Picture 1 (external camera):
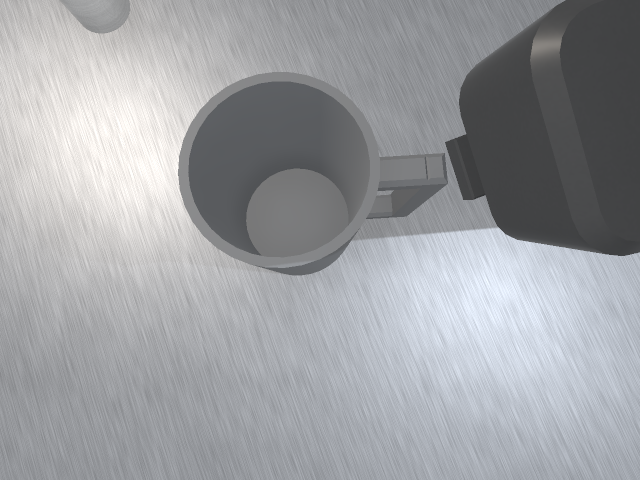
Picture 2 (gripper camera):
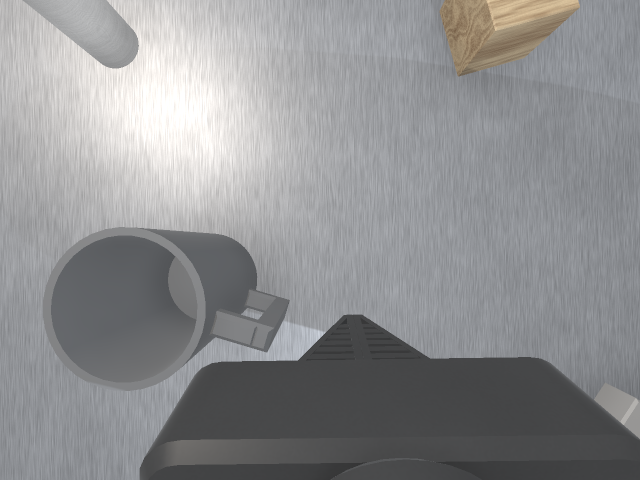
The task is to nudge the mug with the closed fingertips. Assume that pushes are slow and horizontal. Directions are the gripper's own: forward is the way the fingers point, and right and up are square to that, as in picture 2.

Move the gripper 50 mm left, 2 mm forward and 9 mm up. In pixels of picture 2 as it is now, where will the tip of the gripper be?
[253, 307]

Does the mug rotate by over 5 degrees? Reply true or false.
false

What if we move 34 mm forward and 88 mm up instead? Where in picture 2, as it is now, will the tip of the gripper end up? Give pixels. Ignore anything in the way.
[347, 145]

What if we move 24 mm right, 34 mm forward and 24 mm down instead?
[384, 330]

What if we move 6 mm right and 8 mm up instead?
[364, 308]

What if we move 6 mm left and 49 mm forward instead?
[336, 287]

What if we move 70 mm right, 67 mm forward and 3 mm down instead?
[440, 279]

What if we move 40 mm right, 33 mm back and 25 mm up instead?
[467, 303]

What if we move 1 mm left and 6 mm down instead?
[351, 333]
